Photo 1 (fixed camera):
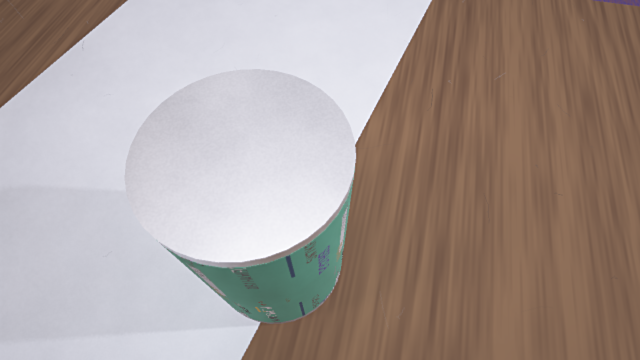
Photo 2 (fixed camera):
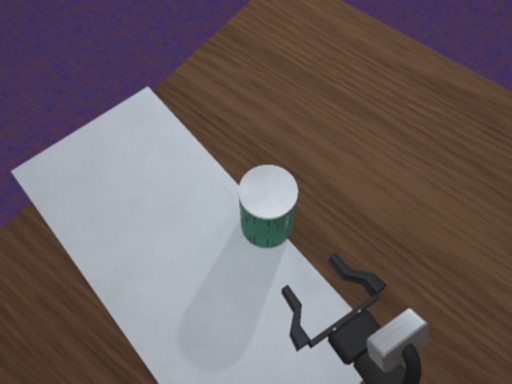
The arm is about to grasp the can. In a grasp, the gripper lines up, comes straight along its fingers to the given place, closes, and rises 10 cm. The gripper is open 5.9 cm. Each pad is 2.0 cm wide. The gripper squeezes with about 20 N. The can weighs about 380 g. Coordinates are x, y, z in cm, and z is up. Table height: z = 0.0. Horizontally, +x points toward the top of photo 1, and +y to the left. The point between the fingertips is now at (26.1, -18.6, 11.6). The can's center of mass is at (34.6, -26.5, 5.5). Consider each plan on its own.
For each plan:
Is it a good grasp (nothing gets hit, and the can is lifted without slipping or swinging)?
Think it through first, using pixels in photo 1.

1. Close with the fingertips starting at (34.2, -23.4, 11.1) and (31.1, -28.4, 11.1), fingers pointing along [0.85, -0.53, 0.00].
Open fingertips: (143, 159) and (296, 255)
Their height above the table: 11.1 cm
Way in: a finger hits the can at (125, 178).
Answer: No.

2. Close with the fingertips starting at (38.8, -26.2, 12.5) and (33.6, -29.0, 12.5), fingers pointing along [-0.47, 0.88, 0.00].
Open fingertips: (237, 25) and (317, 149)
Their height above the table: 12.5 cm
Way in: clear.
Between the pads: nothing. They close 0.5 cm to the side of it.
Answer: No.
